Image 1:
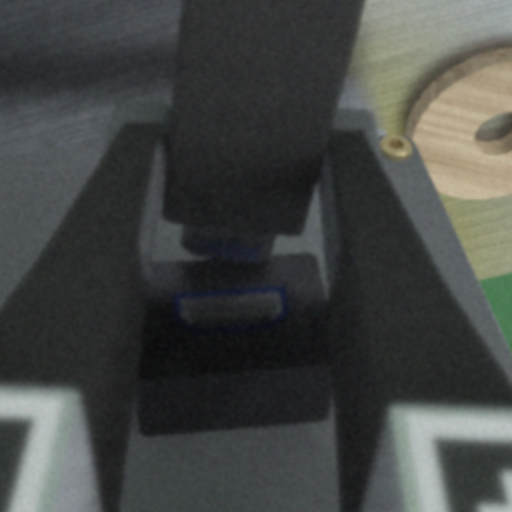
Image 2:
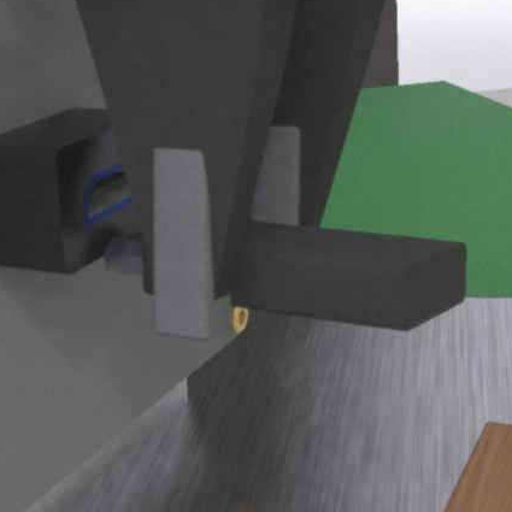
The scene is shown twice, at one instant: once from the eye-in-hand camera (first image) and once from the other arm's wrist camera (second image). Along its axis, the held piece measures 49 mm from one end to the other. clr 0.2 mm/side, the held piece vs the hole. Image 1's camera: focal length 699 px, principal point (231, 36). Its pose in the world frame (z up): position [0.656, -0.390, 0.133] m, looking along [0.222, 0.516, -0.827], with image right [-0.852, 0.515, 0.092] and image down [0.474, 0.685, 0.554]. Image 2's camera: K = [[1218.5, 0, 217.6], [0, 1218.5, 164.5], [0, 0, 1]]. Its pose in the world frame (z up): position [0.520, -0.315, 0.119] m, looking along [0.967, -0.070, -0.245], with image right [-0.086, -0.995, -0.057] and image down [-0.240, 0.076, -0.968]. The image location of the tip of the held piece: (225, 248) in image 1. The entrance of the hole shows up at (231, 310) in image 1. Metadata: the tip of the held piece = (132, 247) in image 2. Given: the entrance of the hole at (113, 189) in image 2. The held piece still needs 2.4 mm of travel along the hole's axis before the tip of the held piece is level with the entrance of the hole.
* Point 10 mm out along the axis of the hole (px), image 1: (233, 265)
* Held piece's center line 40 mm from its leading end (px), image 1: (264, 34)
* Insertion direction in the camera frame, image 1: [-0.02, 0.83, 0.56]
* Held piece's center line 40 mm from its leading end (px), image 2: (371, 277)
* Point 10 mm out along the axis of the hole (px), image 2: (171, 194)
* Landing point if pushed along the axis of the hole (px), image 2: (118, 246)
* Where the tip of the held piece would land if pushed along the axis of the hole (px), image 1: (225, 259)
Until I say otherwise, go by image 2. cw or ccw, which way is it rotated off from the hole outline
cw
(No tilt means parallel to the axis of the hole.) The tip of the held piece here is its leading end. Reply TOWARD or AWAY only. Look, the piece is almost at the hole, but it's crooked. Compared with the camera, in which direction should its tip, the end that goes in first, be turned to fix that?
TOWARD
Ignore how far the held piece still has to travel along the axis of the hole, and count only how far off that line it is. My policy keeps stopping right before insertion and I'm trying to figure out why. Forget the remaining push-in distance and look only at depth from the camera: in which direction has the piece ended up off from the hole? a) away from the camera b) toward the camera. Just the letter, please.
a
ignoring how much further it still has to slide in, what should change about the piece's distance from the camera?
make it closer
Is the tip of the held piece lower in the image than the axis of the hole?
Yes
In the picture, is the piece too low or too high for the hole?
It's too low in the picture.
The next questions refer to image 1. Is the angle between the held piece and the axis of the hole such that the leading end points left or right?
Left
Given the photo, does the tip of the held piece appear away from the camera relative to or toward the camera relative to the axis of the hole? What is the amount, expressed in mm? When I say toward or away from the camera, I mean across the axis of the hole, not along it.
Away, 9.0 mm
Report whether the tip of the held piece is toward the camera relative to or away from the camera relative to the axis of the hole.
Away
